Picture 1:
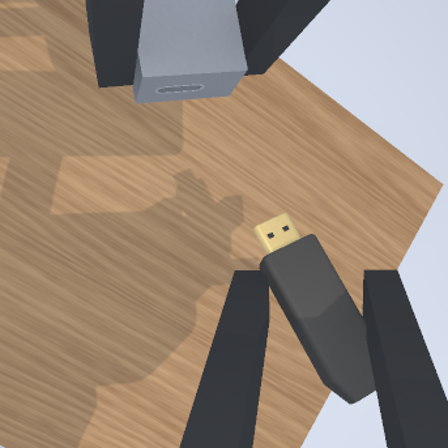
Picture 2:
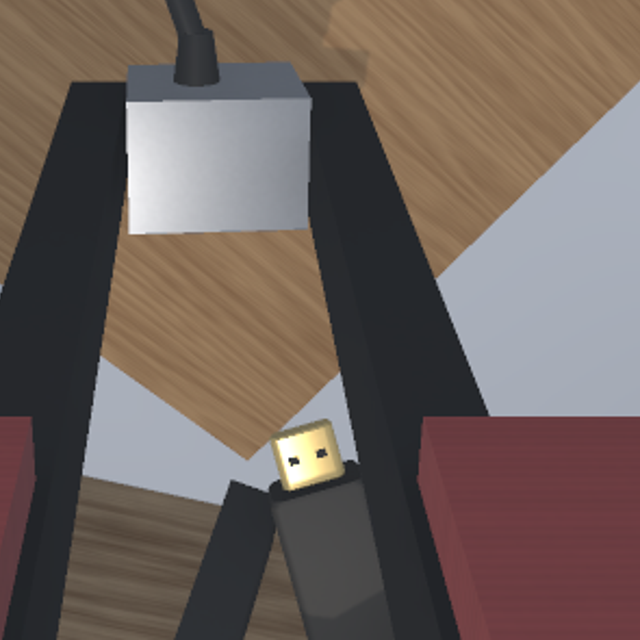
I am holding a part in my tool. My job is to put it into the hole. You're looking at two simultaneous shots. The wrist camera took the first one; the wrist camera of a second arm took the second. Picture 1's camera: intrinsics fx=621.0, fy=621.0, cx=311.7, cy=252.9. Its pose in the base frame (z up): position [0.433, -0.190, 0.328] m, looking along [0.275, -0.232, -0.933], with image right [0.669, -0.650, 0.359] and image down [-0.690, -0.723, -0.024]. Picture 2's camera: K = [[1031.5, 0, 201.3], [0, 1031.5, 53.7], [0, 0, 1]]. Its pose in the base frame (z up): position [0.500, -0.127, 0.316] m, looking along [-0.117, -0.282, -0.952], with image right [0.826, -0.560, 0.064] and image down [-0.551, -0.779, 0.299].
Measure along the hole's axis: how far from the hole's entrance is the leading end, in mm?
30.0 mm
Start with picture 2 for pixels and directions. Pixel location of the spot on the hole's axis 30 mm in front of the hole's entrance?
[199, 419]
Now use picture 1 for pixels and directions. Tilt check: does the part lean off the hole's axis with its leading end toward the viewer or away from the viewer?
away
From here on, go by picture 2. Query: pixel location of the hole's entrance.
[197, 204]
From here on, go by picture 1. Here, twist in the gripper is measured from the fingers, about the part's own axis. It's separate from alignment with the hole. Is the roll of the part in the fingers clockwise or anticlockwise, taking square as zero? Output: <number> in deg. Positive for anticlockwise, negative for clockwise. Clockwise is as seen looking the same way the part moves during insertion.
-16
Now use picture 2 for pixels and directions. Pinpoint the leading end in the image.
[299, 428]
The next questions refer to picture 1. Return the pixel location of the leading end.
[269, 220]
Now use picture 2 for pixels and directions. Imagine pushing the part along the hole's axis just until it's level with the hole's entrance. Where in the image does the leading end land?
[303, 211]
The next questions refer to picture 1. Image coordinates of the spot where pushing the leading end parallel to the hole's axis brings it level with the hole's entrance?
[243, 79]
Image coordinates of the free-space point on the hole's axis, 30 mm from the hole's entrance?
[206, 231]
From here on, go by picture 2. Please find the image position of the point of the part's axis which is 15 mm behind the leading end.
[331, 540]
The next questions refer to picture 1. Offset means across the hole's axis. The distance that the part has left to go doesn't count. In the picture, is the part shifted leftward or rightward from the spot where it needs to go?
It's shifted rightward.
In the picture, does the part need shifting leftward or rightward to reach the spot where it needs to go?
It needs shifting leftward.
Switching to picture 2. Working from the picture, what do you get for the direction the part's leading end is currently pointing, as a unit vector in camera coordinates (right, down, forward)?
[-0.27, -0.96, 0.00]
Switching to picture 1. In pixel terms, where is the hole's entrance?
[180, 88]
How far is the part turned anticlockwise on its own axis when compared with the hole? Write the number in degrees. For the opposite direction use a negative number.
1
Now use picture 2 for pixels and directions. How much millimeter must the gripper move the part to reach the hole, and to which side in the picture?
13.1 mm to the left
